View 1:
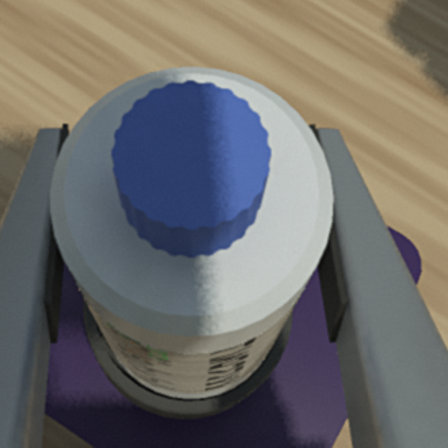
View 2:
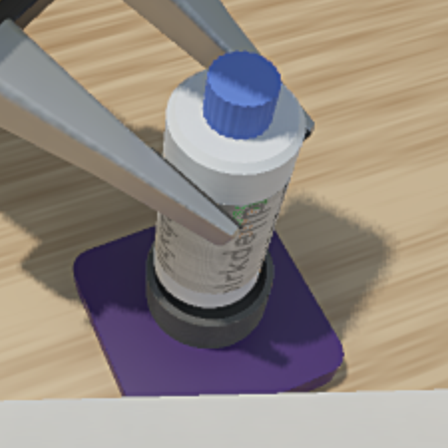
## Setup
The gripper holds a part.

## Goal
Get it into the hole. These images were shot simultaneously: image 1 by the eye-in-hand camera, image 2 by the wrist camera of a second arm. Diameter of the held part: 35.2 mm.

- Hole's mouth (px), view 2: [210, 267]
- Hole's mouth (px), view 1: [188, 302]
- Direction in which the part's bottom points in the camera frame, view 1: [0.03, 0.40, 0.92]
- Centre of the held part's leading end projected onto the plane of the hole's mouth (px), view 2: [206, 265]
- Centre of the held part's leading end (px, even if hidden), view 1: [190, 308]
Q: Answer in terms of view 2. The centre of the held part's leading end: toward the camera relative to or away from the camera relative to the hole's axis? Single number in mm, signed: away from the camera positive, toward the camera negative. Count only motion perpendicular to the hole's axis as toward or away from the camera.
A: 0.4
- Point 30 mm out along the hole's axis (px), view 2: [216, 219]
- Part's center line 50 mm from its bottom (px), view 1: [190, 241]
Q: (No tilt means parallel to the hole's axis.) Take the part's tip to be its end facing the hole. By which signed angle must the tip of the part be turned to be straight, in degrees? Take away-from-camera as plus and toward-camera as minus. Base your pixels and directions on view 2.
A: +1.5°
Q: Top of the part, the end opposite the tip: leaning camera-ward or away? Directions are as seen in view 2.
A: Away
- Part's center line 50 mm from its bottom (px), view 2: [225, 172]
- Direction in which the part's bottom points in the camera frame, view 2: [-0.08, 0.49, 0.87]
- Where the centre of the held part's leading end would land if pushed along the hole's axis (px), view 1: [189, 310]
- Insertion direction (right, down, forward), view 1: [-0.01, 0.38, 0.93]
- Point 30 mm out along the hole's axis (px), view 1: [195, 271]
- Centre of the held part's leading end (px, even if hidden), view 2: [206, 263]
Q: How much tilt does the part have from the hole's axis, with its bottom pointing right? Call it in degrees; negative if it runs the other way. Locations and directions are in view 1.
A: 2.3
